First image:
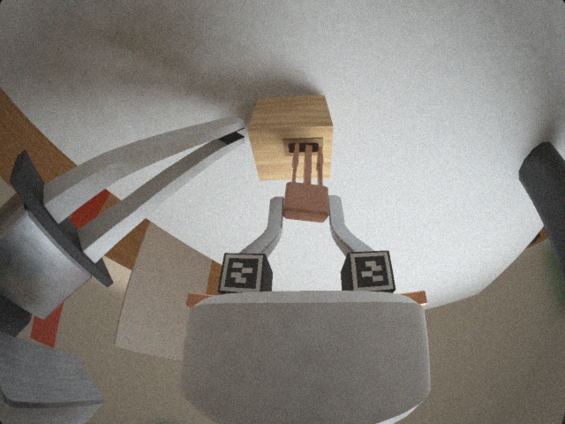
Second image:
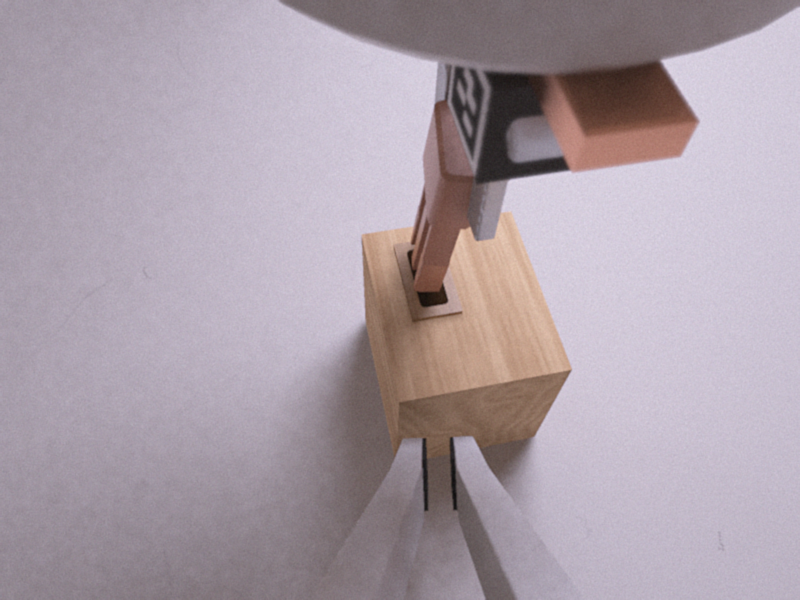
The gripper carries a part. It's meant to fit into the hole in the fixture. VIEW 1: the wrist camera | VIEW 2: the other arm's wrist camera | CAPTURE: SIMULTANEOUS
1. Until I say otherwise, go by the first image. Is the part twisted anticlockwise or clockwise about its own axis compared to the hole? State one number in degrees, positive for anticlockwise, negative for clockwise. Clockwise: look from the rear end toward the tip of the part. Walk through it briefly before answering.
Across its tip, its midline runs from [295, 147] to [321, 150]
Matched to the hole, that would run from [295, 148] to [321, 148]
So it's rolled about 9° clockwise
Final answer: -9

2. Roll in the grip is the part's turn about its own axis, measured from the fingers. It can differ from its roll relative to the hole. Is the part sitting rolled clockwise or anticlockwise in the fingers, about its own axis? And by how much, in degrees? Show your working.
Across its tip, its midline runs from [295, 147] to [321, 150]
Square in the fingers, that would run from [295, 148] to [321, 148]
So it's rolled about 9° clockwise
Final answer: clockwise, 9 degrees

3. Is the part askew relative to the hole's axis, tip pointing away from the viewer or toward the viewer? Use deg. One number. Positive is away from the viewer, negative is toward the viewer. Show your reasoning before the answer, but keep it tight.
Tip at [308, 148]
30 mm back along its center line: [306, 188]
If it were straight, that would be at [310, 184]
The difference has a component of 3.6 px away from the viewer
At about 1.36 px/mm, that's 3.6 / 1.36 = 2.6 mm
Its rear end leans asin(2.6 / 30) = 5° that way, so its tip points toward the viewer
Final answer: -5

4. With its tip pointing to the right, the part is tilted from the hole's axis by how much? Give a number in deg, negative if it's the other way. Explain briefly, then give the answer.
Tip at [308, 148]
30 mm back along its center line: [306, 188]
If it were straight, that would be at [310, 184]
The difference has a component of 3.8 px to the left
At about 1.98 px/mm, that's 3.8 / 1.98 = 1.9 mm
Its rear end leans asin(1.9 / 30) = 4° that way, so its tip points to the right
Final answer: +4

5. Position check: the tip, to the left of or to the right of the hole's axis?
right
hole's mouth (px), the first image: [303, 147]
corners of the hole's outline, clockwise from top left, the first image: [287, 143], [318, 142], [318, 152], [288, 153]
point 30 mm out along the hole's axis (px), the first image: [304, 183]
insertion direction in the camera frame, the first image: [0.05, -0.80, 0.59]
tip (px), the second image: [424, 264]
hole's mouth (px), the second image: [427, 276]
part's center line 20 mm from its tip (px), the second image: [438, 218]
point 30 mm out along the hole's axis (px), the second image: [434, 199]
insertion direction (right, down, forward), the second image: [-0.02, 0.53, 0.85]
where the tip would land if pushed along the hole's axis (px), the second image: [424, 267]
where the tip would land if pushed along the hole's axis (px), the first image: [308, 147]

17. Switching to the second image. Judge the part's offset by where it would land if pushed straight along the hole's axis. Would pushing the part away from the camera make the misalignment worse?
Yes

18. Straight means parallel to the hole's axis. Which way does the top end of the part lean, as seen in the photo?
Right
